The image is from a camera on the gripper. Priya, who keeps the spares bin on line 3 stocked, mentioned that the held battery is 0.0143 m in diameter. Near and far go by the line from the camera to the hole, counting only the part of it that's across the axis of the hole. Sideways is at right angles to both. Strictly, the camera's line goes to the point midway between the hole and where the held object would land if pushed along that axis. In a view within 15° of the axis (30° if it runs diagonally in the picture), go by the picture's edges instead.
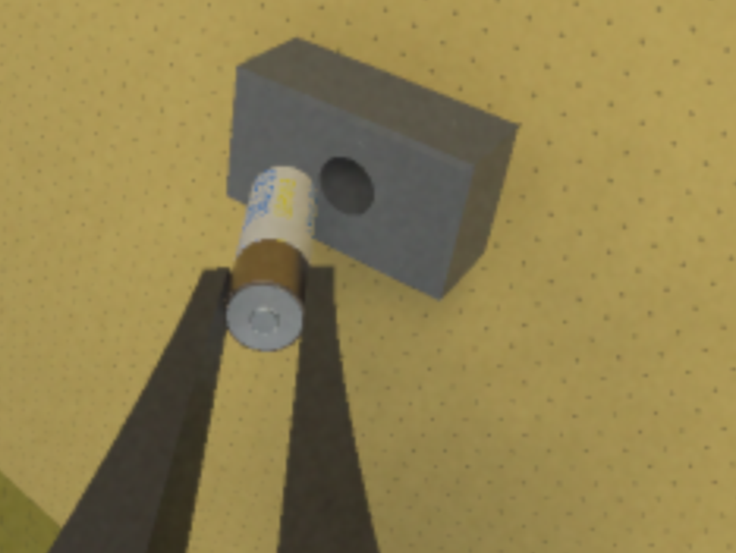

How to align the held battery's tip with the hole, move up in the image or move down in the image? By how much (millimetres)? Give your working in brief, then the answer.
Tip at (283, 196), hole at (346, 186)
Gap along the axis ≈ 20.3 mm
Pushed straight in, it lands at (334, 160)
Its miss has a component of 27.9 px up in the image
Scale that way ≈ 4.29 px/mm
Offset = 27.9 / 4.29 = 6.5 mm
Answer: 6.5 mm down
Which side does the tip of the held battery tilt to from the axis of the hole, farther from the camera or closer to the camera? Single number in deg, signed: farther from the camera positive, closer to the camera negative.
27
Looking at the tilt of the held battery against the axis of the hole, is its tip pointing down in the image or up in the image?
Up
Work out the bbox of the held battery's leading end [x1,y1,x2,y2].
[251, 165, 316, 225]
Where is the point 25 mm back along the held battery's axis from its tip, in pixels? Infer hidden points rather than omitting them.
(275, 249)
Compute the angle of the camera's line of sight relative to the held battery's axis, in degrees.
25
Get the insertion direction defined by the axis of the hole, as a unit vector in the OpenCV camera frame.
[0.56, -0.41, 0.72]
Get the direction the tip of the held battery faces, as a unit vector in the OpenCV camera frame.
[0.04, -0.42, 0.91]
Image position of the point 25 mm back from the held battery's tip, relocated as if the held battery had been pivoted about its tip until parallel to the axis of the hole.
(211, 247)
